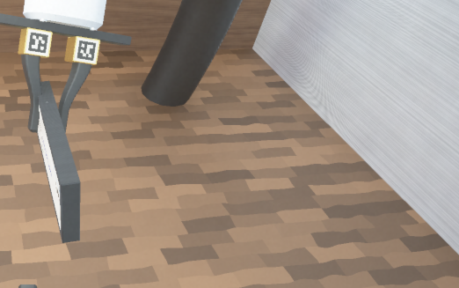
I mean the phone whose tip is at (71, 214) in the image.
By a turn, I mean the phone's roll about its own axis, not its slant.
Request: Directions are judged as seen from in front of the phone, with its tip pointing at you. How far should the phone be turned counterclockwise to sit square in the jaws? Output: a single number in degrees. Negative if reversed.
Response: -17

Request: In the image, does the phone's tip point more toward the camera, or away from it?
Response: Toward

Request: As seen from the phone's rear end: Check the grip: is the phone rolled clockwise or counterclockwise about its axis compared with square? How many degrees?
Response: Clockwise, 17°

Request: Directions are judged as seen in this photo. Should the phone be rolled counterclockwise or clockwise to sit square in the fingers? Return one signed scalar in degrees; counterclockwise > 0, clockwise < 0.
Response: -17

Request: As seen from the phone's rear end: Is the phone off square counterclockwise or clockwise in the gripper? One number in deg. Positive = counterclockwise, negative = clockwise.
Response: -17
